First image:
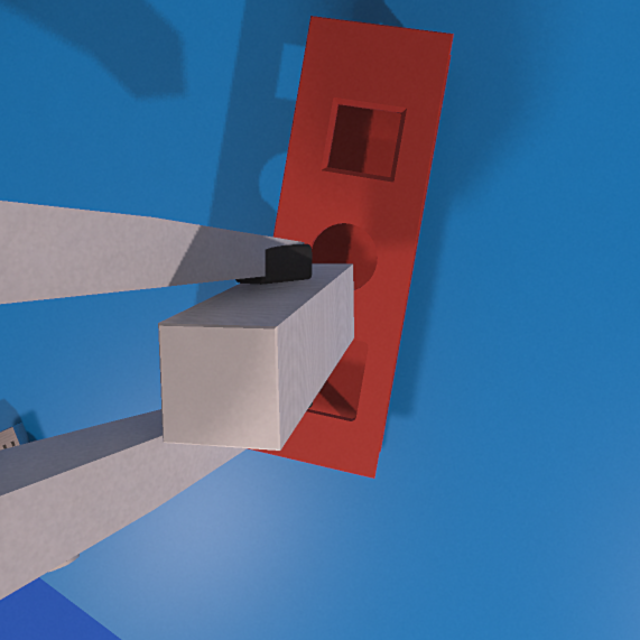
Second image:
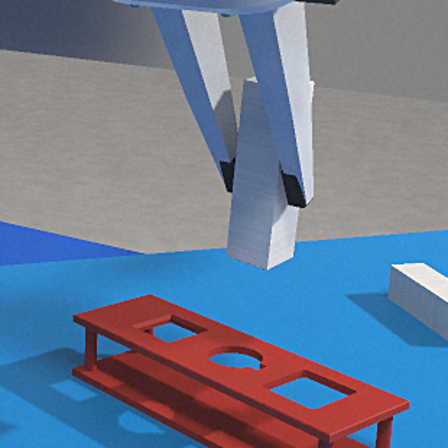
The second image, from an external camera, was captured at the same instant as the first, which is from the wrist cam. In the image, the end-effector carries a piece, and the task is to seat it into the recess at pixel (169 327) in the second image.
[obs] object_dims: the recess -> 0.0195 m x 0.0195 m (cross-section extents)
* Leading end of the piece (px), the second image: (259, 257)
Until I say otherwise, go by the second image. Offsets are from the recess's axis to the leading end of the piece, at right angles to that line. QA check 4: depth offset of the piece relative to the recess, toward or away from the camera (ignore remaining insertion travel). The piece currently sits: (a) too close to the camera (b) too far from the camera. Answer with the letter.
a
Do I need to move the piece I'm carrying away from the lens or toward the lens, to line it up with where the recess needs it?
I need to move it away from the lens.
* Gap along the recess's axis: 41.6 mm
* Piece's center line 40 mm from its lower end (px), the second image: (271, 152)
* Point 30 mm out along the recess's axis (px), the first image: (351, 123)
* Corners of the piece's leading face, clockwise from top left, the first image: (281, 263), (353, 263), (354, 337), (282, 335)
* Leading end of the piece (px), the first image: (317, 300)
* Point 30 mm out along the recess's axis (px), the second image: (172, 256)
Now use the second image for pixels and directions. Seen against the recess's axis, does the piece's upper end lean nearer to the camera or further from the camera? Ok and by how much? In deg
Nearer, 4.7 deg
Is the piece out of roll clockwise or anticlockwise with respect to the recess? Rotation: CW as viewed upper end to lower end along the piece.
Anticlockwise
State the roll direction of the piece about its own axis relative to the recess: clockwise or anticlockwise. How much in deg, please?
Anticlockwise, 10.2 deg
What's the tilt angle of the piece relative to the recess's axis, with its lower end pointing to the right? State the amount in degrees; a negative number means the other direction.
-2.4
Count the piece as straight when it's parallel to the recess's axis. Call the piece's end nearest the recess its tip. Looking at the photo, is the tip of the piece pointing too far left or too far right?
It's pointing too far left.
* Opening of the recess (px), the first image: (363, 139)
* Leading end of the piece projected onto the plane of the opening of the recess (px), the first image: (340, 285)
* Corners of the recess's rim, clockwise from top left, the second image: (135, 325), (170, 315), (204, 329), (168, 340)
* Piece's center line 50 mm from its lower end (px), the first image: (253, 356)
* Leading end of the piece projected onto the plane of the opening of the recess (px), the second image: (253, 363)
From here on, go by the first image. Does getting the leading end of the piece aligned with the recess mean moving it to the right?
Yes
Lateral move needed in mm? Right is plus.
6.8 mm
